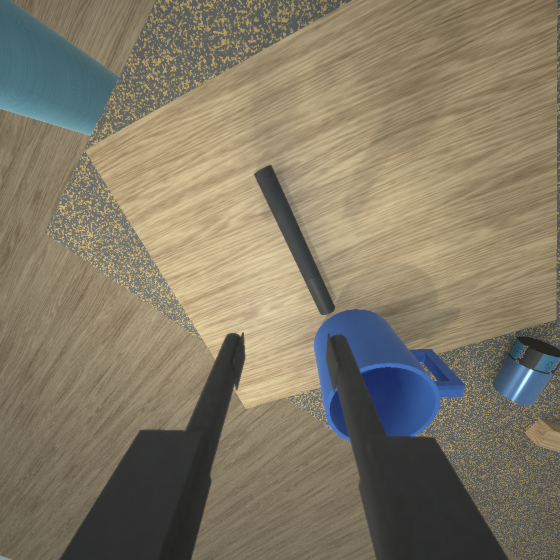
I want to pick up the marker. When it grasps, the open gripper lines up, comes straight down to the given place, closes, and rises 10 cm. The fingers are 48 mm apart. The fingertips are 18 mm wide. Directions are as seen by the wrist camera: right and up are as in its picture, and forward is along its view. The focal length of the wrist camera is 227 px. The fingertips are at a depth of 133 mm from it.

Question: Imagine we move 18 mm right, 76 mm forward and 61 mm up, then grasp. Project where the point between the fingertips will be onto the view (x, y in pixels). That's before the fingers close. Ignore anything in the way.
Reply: [303, 256]

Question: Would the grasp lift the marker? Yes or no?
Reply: Yes

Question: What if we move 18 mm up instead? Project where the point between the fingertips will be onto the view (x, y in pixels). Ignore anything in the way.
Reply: [285, 315]

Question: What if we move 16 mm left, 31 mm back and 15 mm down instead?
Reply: [252, 399]

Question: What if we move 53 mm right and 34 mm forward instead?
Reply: [355, 332]

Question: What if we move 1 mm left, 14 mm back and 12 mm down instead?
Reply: [284, 375]

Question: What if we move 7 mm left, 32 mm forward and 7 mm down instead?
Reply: [275, 343]

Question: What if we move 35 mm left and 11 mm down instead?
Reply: [226, 364]

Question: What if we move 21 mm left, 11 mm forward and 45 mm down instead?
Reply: [252, 411]

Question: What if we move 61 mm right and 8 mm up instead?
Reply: [388, 332]
